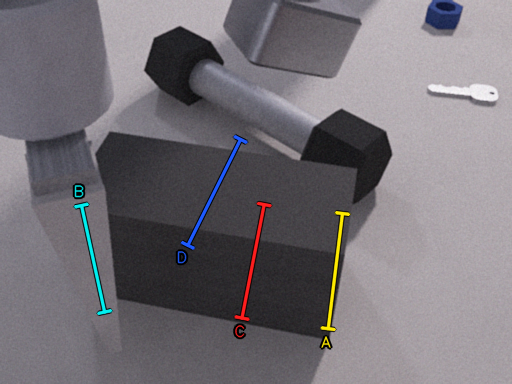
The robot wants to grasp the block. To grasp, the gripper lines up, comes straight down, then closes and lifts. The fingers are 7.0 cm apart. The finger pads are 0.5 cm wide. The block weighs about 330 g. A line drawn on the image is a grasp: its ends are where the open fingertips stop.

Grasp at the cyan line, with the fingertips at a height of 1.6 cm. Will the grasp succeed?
No
